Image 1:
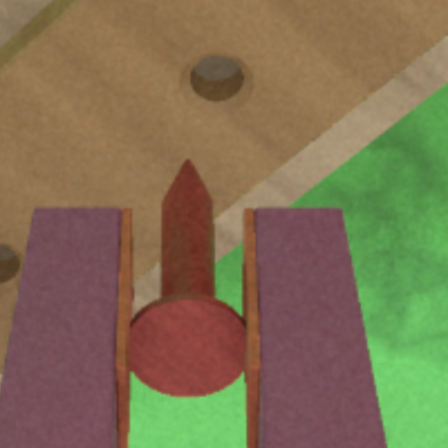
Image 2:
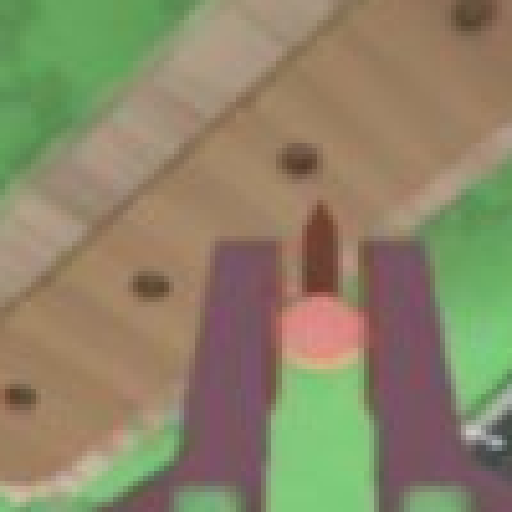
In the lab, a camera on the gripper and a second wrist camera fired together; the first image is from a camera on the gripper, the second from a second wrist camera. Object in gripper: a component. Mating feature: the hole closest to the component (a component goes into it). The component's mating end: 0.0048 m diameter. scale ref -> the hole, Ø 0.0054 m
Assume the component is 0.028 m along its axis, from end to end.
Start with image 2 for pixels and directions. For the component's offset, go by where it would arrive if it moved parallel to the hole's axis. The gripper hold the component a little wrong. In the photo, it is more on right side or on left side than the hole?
Right side
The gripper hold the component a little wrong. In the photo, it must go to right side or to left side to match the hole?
Left side
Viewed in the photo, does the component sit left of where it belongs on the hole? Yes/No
No
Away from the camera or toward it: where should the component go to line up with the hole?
Away from it
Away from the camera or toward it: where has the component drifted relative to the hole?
Toward it
